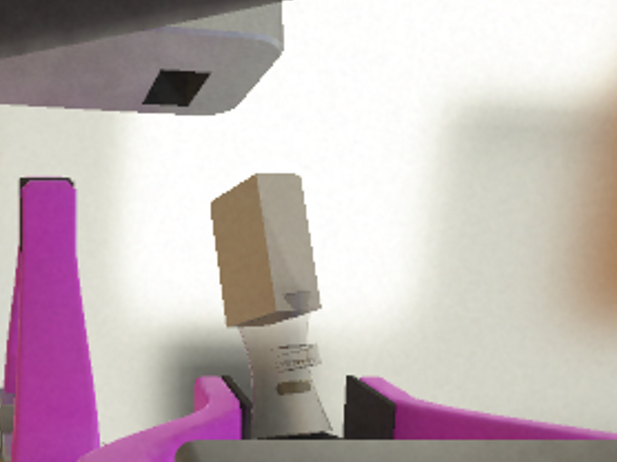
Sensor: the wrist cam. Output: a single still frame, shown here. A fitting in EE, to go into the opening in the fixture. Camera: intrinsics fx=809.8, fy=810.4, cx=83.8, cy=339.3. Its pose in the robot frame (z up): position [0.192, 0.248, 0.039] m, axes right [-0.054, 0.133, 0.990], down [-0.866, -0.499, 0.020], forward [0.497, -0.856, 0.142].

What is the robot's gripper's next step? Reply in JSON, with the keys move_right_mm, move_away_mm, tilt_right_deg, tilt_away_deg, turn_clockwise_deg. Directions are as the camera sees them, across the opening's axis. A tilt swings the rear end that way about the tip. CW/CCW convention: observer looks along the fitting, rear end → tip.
{"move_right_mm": -14.9, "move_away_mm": 5.0, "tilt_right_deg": -7, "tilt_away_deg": 0, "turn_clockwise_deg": -13}
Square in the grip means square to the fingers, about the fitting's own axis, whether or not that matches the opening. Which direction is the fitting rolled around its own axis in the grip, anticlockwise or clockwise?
clockwise
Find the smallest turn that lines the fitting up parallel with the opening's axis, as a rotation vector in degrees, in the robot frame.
[3, -6, 2]
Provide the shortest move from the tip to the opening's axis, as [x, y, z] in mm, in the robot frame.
[3.8, -8.4, -12.7]
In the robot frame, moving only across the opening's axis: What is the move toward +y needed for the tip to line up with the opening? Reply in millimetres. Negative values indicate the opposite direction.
-8.4
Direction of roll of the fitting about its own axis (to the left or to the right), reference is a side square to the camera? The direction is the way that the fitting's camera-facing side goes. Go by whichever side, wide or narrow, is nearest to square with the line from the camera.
right
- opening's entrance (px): (175, 89)
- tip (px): (253, 187)
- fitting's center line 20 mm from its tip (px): (268, 290)
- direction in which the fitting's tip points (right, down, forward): [-0.11, -0.99, 0.13]
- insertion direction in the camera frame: [0.00, -0.99, 0.10]
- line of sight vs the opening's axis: 67 degrees
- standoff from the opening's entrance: 22.6 mm
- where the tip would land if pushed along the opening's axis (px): (251, 73)
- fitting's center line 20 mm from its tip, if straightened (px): (254, 291)
